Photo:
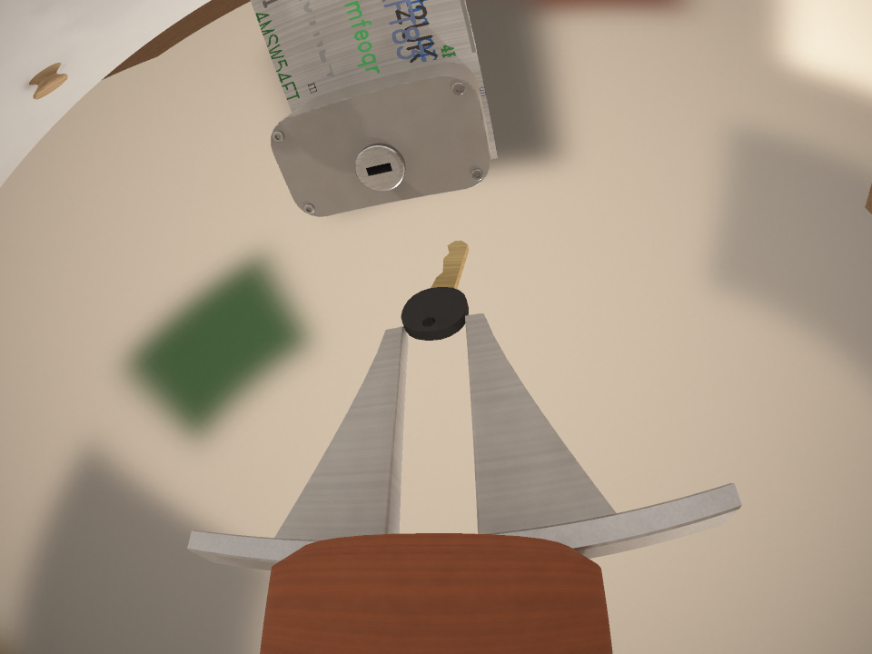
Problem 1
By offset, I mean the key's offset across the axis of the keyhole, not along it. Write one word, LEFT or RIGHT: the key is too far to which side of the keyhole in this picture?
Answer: RIGHT
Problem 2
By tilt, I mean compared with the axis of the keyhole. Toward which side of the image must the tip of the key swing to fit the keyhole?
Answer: Left
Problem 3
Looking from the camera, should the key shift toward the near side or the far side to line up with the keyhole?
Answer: Near side
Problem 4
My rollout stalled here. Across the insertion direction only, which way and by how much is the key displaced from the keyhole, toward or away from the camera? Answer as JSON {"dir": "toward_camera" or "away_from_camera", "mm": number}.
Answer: {"dir": "away_from_camera", "mm": 21.3}
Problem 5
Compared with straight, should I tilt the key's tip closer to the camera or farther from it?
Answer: Farther from the camera.
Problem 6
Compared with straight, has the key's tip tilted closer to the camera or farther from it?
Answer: Closer to the camera.
